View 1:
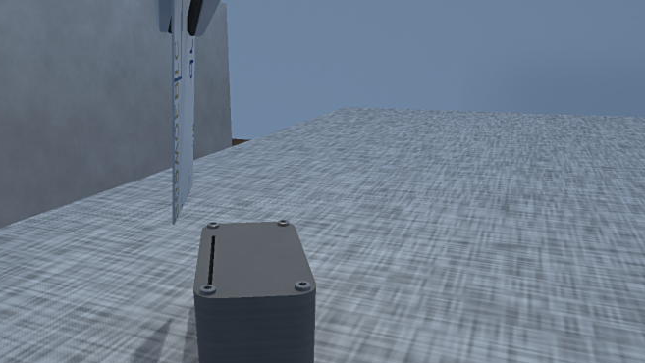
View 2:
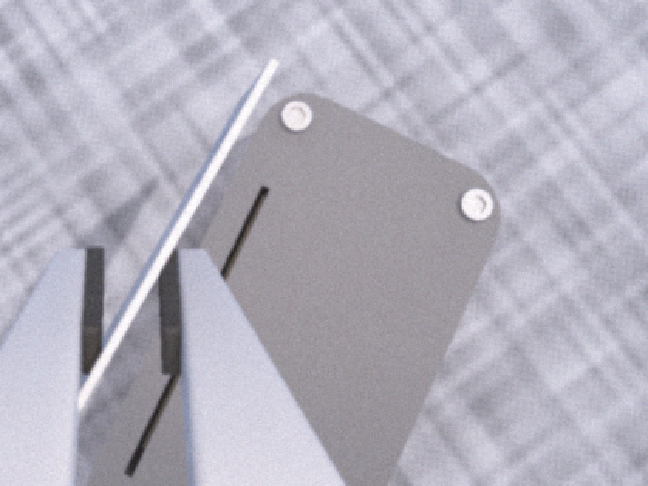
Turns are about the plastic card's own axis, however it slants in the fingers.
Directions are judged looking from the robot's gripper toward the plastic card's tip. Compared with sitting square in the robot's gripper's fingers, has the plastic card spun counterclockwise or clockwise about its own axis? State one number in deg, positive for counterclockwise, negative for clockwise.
-30.6
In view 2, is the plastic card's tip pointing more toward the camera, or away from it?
Away
